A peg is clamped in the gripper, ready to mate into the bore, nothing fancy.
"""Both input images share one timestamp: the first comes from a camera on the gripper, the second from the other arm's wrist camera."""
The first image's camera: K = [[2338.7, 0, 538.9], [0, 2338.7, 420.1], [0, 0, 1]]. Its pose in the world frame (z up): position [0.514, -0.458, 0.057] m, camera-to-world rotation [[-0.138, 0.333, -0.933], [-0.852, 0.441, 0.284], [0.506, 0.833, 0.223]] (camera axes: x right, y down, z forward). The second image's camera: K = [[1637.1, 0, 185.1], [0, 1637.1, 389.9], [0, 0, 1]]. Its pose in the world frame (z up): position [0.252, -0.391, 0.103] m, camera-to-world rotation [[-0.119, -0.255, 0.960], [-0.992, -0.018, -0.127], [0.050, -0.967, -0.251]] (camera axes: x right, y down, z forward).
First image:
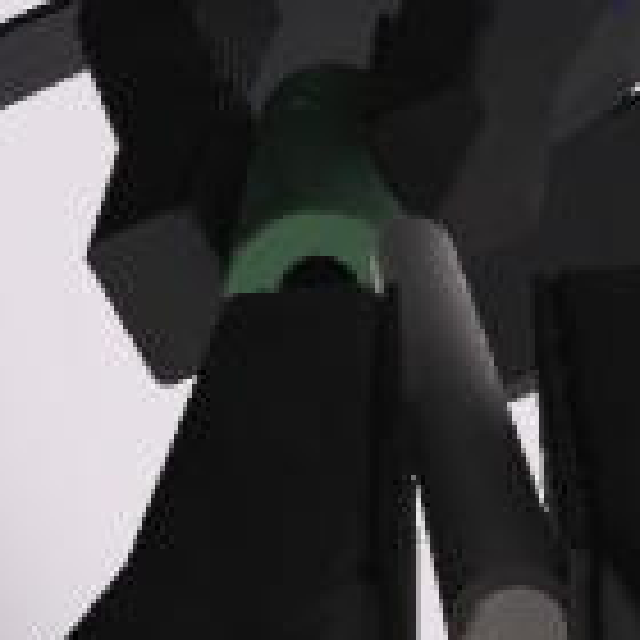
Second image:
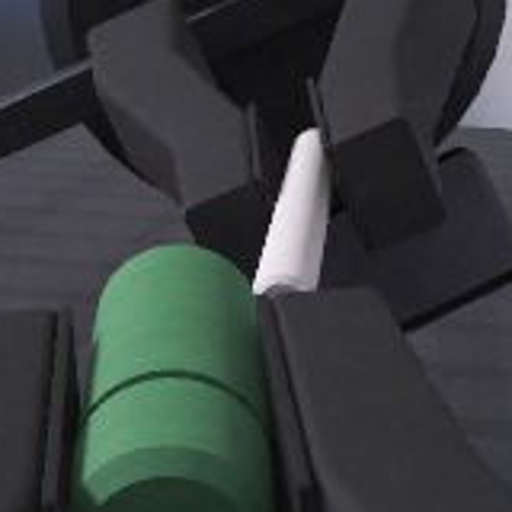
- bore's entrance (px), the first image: [319, 293]
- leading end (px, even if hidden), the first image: [412, 255]
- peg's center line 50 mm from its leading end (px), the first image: [492, 546]
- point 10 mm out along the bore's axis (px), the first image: [314, 352]
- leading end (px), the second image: [281, 306]
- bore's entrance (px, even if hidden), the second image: [178, 320]
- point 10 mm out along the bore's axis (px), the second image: [180, 273]
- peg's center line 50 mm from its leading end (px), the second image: [311, 169]
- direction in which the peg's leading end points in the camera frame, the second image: [-0.12, 0.35, -0.93]
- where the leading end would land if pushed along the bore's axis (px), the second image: [285, 344]
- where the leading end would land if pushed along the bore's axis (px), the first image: [412, 213]
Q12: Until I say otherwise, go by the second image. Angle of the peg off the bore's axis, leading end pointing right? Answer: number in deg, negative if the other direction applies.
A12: -6
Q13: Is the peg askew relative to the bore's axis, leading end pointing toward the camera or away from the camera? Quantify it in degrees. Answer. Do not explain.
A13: toward, 4°
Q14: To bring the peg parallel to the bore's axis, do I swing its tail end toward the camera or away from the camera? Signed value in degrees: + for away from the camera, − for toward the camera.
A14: -4
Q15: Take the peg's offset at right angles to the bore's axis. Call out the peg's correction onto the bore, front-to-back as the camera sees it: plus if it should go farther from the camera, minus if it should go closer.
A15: -2.3 mm
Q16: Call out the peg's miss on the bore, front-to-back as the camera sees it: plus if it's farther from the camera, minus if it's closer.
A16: +2.3 mm
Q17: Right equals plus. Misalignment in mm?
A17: 7.9 mm
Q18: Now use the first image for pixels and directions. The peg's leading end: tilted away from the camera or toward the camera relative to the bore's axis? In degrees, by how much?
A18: away, 7°
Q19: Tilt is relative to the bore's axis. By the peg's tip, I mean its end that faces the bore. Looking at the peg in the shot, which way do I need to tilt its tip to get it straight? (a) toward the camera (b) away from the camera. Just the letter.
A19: a
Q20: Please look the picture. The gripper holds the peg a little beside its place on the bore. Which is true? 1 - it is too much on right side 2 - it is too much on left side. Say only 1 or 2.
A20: 1
